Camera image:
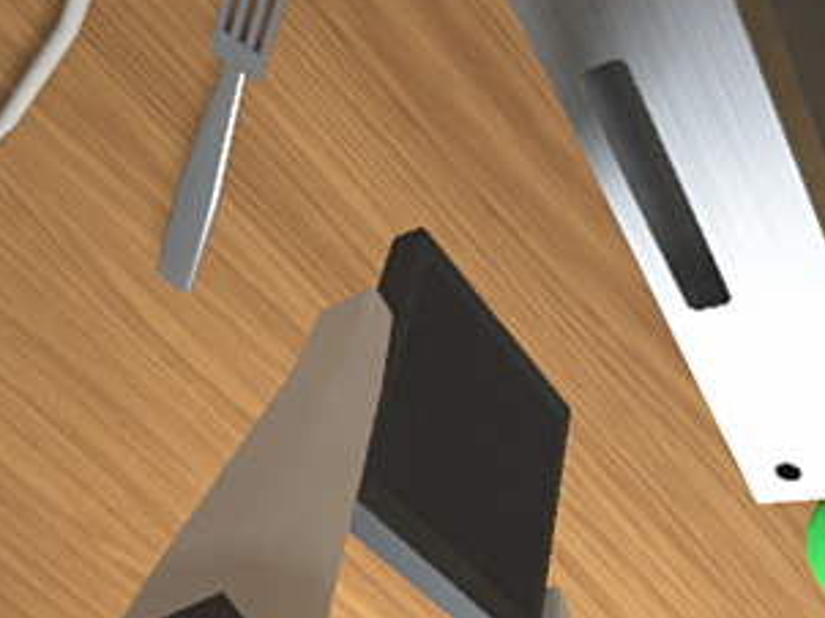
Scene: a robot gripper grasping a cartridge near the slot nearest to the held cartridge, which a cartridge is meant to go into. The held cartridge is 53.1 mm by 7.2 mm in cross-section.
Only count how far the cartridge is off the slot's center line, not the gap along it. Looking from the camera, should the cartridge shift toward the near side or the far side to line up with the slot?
Near side

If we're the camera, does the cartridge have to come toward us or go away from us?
toward us

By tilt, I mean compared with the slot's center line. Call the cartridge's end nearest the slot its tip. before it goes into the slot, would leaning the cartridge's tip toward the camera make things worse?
yes

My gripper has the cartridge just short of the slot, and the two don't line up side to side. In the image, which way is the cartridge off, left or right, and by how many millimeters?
Left, 16.3 mm

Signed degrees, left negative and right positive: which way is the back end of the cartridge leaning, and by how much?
+13.2°

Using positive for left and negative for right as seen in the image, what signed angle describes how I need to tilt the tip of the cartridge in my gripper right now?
-13.2°

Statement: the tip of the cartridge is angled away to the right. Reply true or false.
false
